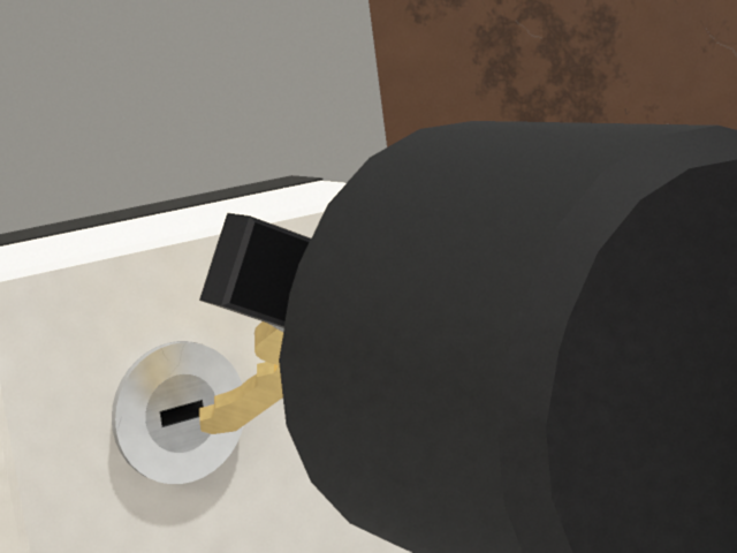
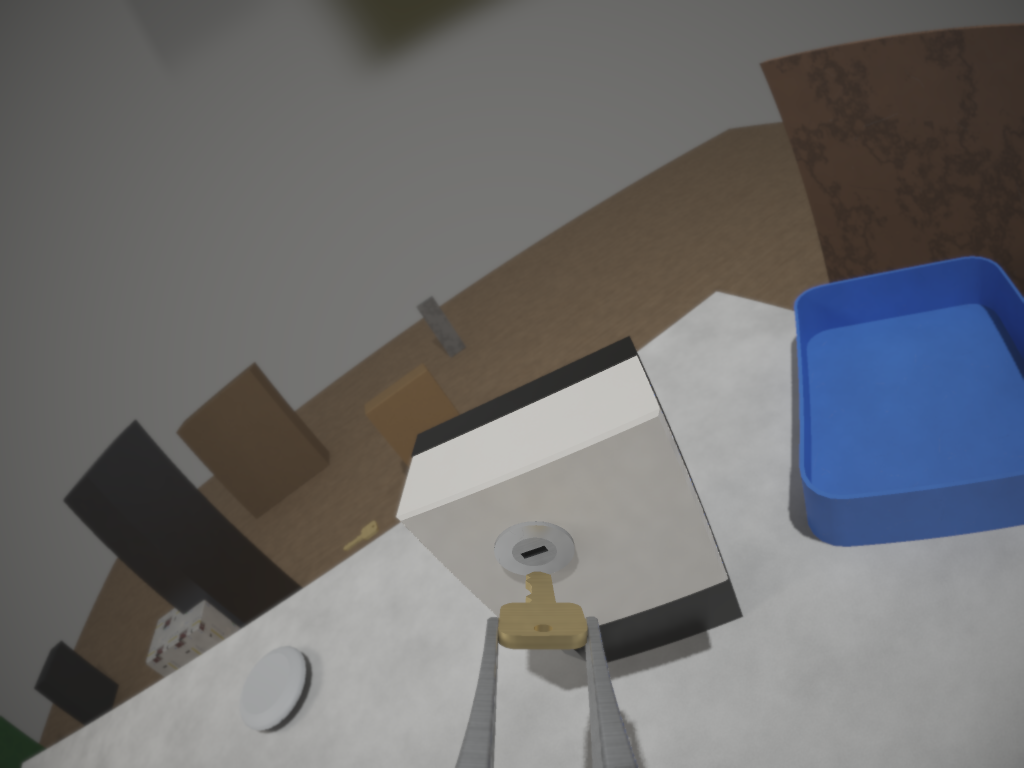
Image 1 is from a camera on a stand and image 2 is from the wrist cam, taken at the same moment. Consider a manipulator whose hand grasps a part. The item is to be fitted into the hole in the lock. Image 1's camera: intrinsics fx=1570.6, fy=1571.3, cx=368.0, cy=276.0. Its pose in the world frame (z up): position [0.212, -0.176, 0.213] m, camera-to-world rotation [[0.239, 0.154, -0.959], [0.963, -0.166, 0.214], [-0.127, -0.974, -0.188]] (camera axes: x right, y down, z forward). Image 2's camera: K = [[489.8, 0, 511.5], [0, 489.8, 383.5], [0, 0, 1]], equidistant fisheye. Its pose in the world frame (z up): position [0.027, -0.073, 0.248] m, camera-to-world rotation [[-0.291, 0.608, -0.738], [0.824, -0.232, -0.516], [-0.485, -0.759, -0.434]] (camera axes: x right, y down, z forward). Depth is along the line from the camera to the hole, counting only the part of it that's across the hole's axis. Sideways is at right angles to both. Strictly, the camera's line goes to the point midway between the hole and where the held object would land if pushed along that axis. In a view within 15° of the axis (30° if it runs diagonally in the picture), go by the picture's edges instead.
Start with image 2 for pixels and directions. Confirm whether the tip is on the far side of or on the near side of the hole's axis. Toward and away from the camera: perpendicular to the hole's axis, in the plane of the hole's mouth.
far side

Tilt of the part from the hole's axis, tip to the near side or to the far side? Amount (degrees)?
far side, 34°

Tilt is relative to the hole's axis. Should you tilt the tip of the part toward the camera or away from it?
toward

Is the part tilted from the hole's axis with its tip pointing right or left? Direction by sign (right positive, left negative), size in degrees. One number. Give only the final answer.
-1

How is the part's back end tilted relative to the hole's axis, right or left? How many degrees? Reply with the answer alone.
right, 1°

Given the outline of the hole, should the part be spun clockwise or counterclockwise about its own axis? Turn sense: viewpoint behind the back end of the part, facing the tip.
counterclockwise

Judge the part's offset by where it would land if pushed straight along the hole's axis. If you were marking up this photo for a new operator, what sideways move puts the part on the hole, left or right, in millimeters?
Left, 0.7 mm

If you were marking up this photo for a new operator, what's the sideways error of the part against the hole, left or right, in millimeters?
Right, 0.7 mm

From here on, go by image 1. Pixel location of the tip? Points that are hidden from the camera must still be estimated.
[206, 426]

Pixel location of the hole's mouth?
[182, 413]

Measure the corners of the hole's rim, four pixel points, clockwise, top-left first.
[159, 411], [202, 399], [204, 415], [161, 427]

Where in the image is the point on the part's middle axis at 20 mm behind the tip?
[274, 377]

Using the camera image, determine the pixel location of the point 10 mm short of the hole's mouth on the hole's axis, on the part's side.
[208, 423]

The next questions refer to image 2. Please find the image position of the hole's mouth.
[534, 552]

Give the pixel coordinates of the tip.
[537, 575]

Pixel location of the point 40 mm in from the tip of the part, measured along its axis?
[542, 633]

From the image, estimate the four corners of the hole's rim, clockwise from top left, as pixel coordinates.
[520, 553], [544, 545], [548, 550], [524, 558]

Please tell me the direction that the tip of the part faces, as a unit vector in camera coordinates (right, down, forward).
[0.02, 0.06, 1.00]

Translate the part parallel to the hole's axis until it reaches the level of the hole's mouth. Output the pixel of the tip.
[536, 553]

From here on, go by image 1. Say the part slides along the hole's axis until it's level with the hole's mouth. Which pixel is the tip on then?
[184, 417]
